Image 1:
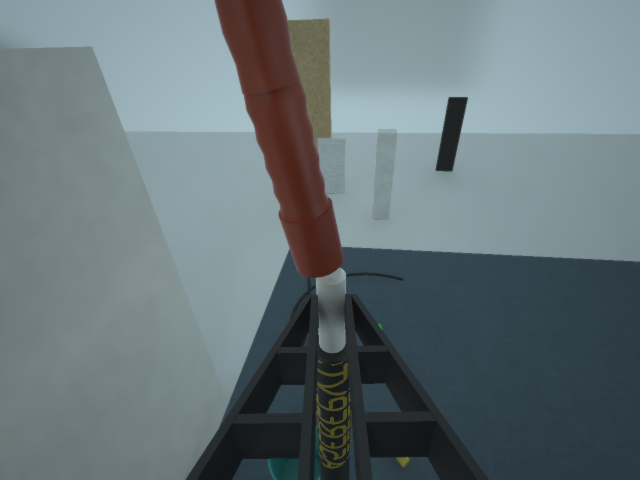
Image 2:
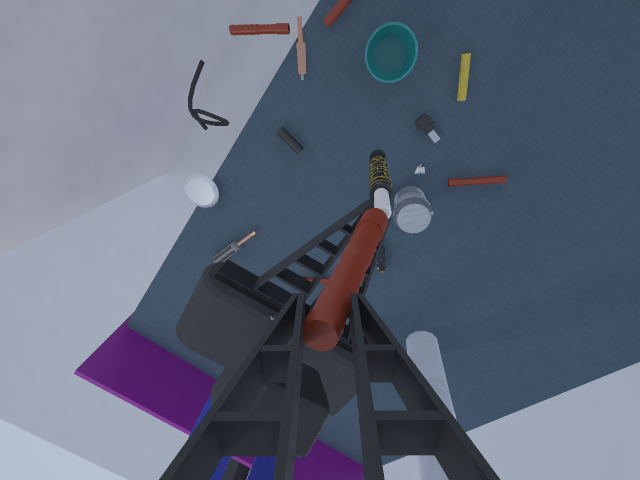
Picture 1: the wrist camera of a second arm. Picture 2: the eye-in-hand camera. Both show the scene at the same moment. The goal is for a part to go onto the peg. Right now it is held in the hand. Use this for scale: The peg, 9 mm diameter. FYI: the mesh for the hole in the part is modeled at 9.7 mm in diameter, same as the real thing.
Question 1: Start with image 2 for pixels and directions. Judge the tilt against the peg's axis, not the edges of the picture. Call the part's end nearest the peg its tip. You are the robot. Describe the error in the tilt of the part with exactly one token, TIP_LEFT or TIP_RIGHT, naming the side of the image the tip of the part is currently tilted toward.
TIP_RIGHT
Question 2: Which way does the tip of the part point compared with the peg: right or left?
Right
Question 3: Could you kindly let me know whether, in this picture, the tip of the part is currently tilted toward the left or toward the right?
The tip is tilted toward the right.
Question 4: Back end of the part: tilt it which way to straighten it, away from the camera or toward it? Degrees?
Away from the camera, 2°
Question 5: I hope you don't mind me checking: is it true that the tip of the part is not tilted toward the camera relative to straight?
Yes
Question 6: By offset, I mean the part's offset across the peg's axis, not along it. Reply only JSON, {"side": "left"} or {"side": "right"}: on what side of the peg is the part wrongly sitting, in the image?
{"side": "left"}
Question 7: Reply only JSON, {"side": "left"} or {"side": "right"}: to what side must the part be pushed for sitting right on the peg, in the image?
{"side": "right"}
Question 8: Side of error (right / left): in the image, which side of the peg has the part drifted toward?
Left
